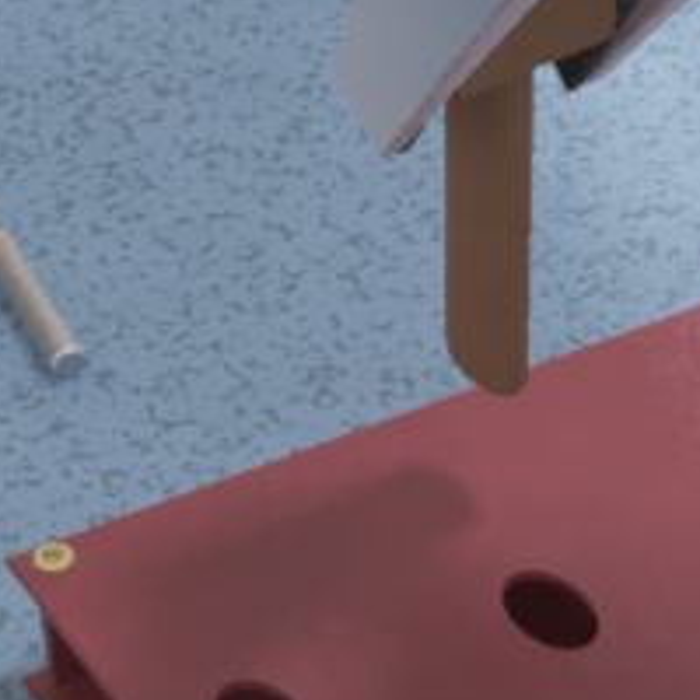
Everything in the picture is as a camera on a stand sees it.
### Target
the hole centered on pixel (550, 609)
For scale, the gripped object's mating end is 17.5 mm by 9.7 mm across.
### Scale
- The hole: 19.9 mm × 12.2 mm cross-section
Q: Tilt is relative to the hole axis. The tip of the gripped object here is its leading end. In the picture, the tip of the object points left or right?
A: left
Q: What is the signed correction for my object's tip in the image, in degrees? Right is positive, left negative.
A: 2°
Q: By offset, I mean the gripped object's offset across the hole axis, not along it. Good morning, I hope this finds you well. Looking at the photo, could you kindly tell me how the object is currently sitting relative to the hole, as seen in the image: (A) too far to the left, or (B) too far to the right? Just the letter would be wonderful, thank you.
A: A
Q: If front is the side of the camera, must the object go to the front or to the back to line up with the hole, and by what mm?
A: To the front, 28 mm.
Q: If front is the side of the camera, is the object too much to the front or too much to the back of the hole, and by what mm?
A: Too much to the back, 28 mm.
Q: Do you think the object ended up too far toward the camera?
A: No
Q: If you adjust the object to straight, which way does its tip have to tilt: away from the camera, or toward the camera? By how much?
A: Toward the camera, 11 degrees
